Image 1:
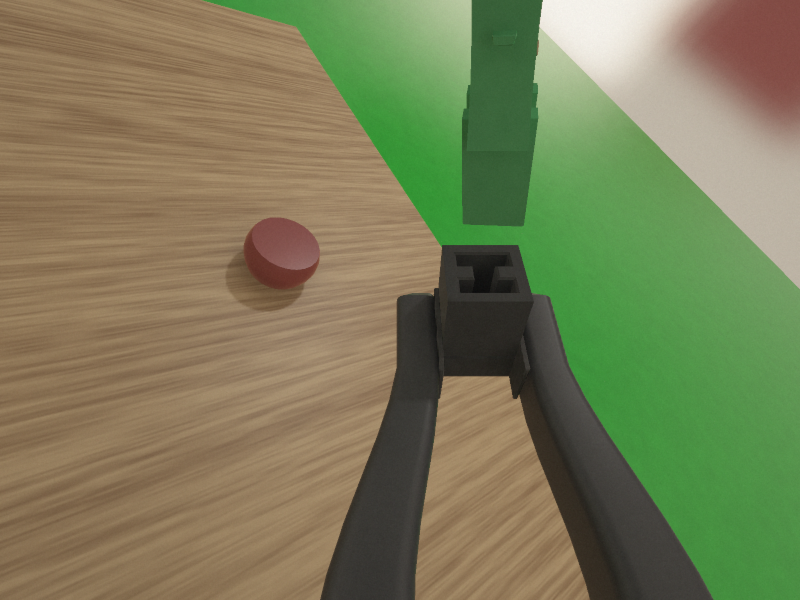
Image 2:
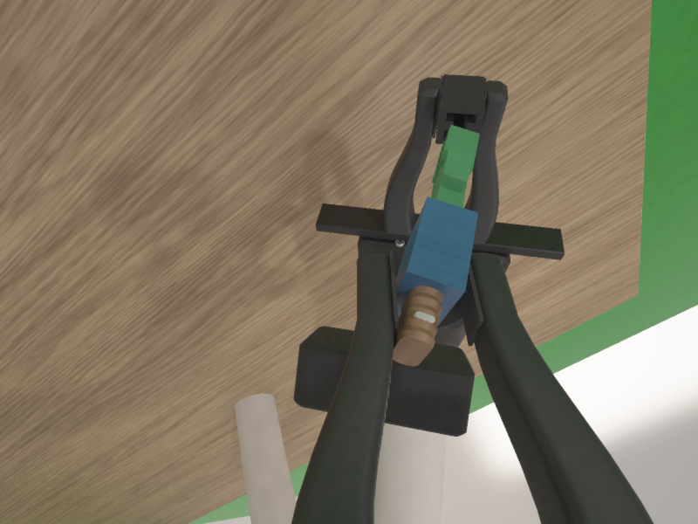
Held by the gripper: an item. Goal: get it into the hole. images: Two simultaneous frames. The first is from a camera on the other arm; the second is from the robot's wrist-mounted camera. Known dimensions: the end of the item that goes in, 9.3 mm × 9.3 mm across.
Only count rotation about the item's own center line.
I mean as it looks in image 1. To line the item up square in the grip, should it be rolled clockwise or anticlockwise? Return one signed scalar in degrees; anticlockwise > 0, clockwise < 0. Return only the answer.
10

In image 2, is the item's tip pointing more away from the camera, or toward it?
Away
